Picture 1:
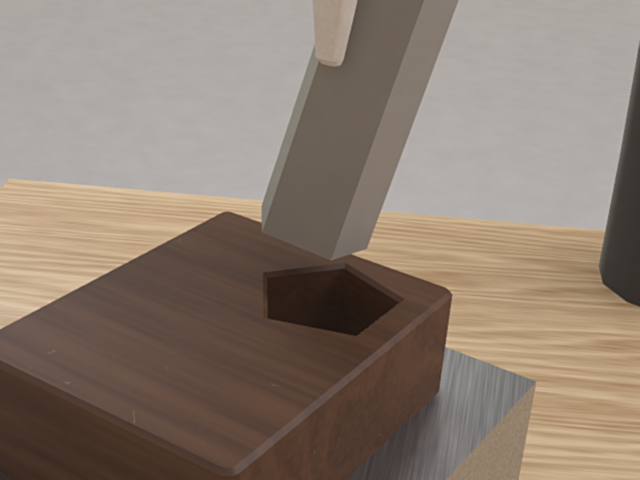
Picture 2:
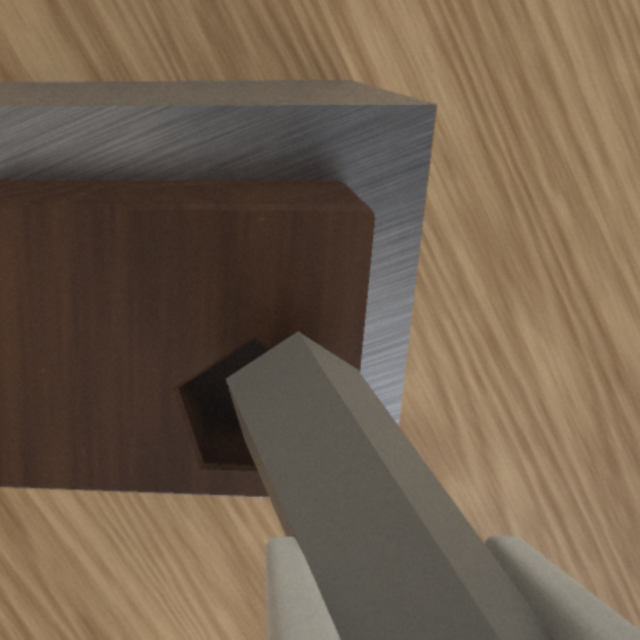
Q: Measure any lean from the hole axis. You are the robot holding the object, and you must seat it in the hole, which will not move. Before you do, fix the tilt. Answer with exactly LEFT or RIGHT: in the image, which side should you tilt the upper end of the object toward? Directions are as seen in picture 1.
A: LEFT
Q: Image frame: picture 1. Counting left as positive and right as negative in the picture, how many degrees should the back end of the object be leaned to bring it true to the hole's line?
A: 14.1°
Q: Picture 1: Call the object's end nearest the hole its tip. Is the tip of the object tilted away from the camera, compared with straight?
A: No
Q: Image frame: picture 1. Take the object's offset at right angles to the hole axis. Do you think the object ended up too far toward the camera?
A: No
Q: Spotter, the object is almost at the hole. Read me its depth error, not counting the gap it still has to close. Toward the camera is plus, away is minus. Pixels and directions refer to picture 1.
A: -11 mm
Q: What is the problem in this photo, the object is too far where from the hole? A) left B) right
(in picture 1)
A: A
